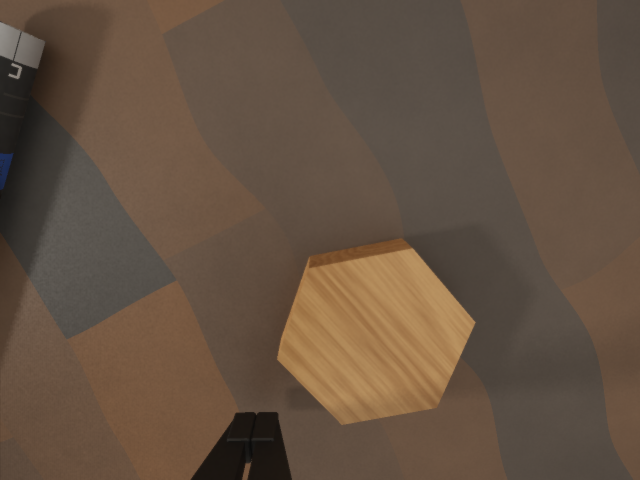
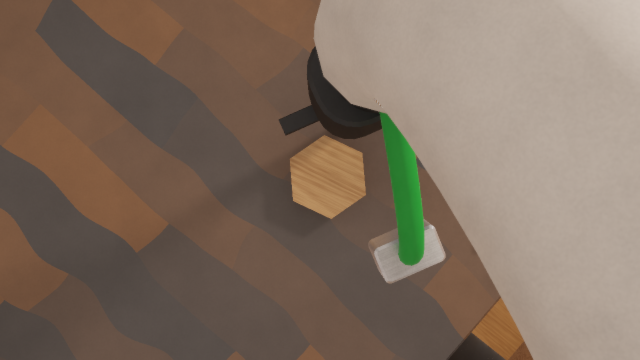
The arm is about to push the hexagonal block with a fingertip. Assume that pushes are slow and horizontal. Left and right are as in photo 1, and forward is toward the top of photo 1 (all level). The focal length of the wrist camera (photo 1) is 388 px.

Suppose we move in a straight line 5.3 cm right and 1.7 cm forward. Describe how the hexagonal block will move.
It slides, and turns counterclockwise by about 45° (seen from above).
